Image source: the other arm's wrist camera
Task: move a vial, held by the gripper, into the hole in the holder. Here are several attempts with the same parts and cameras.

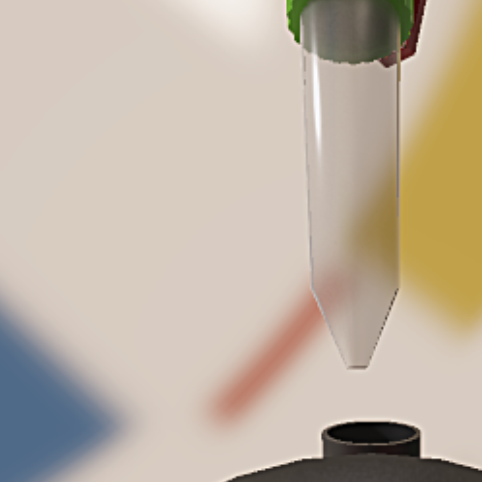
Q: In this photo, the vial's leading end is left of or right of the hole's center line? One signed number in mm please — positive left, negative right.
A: 4.8

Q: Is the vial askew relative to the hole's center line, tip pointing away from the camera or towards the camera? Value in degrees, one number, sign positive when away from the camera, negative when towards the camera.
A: 1

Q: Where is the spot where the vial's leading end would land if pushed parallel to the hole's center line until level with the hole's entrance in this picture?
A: (357, 435)

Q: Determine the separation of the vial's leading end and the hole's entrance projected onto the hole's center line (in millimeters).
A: 22.9 mm

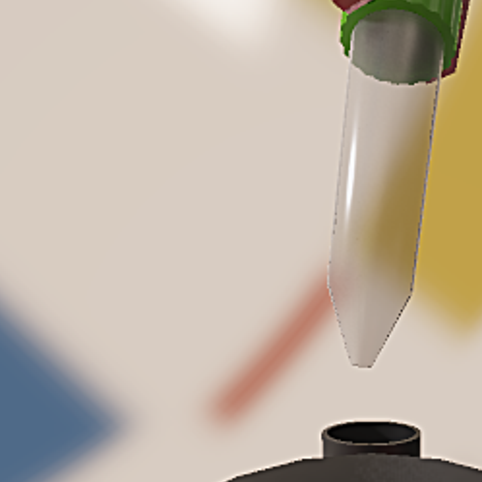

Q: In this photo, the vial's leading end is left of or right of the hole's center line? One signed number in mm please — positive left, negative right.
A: 3.4

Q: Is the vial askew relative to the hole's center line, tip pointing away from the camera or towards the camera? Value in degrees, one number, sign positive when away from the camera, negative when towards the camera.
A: -3

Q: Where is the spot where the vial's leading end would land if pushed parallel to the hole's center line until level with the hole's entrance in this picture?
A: (361, 434)

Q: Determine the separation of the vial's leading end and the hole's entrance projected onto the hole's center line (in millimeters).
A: 23.3 mm

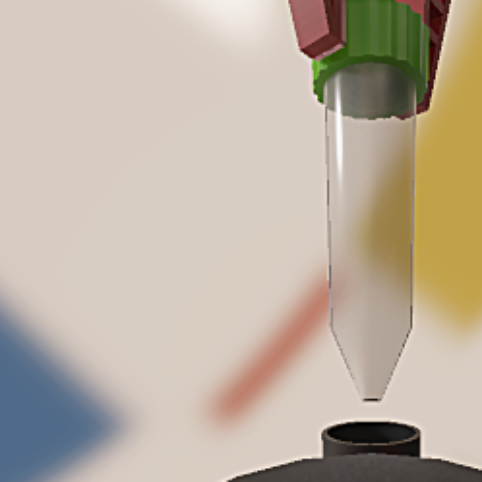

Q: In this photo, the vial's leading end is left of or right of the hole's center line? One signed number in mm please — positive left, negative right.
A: 0.0

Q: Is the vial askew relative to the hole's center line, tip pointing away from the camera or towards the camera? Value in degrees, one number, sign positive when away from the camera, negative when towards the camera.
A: 0

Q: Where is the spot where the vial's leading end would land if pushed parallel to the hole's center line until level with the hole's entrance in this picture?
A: (371, 431)

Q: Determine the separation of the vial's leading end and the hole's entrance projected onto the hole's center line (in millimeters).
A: 11.1 mm
